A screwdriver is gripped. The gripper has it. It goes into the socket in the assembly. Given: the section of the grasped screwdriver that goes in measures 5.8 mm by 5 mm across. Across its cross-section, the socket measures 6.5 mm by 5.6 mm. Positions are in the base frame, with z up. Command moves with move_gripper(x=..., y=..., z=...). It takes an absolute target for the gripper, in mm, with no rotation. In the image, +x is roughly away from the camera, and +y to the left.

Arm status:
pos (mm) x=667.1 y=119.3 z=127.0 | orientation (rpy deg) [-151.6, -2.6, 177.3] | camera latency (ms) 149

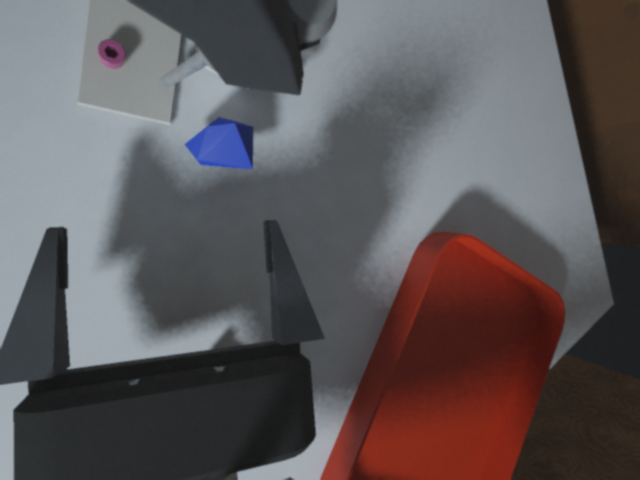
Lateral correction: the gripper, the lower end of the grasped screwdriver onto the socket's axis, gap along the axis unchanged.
move_gripper(x=675.1, y=145.0, z=127.0)
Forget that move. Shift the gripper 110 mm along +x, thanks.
move_gripper(x=777.1, y=119.3, z=127.0)
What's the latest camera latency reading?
149 ms
